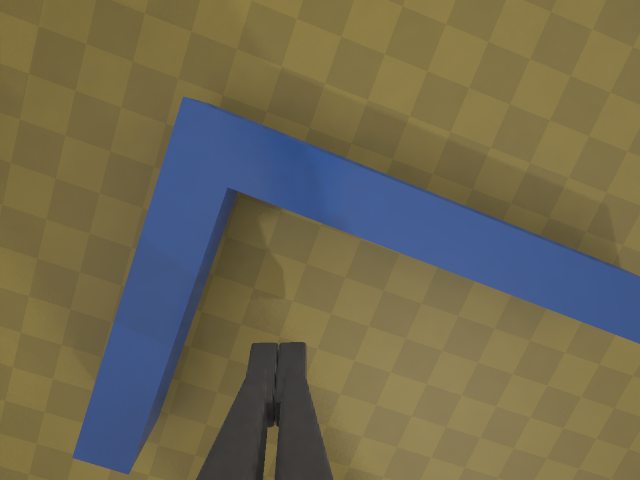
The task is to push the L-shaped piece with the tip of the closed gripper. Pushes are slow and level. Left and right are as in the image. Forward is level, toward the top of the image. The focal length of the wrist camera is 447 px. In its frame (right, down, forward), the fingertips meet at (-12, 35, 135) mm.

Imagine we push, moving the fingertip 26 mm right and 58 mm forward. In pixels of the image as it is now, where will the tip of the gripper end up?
(369, 159)

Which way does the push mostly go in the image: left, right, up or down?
up

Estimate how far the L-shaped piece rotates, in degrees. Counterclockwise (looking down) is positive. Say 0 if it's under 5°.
0

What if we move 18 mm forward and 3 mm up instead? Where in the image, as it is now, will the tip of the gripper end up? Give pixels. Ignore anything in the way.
(277, 304)

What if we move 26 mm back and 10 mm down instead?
(283, 409)
